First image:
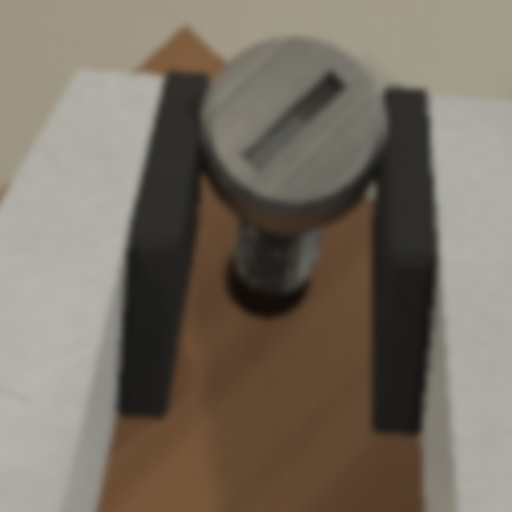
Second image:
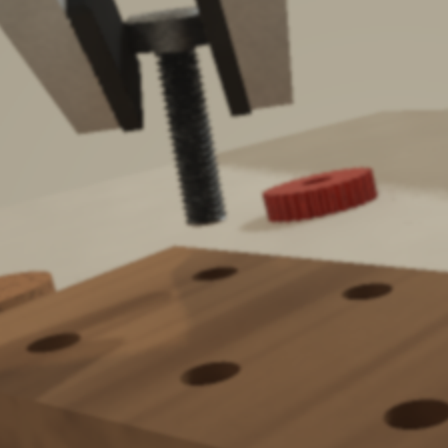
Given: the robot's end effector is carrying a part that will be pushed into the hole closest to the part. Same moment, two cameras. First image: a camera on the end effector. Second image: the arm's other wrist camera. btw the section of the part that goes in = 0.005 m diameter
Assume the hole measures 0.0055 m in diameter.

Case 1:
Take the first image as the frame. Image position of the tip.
[275, 254]
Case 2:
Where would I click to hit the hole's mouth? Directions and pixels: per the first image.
[267, 275]
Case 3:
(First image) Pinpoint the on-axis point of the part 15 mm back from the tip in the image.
[287, 171]
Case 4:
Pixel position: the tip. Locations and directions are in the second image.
[206, 221]
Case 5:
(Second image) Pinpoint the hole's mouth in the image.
[214, 273]
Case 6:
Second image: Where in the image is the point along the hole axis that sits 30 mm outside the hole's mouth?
[163, 6]
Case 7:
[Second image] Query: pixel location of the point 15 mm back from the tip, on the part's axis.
[182, 87]
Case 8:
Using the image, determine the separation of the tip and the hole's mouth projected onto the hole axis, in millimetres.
7
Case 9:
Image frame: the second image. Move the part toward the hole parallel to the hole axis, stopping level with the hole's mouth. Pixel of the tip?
[217, 275]
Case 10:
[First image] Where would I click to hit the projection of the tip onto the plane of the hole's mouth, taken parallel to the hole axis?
[272, 287]
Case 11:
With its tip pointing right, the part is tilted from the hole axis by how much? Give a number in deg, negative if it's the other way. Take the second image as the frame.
-1
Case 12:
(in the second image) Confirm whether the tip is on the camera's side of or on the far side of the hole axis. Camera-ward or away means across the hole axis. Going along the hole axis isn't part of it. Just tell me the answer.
camera's side
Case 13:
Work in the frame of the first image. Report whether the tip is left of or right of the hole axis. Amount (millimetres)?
0 mm
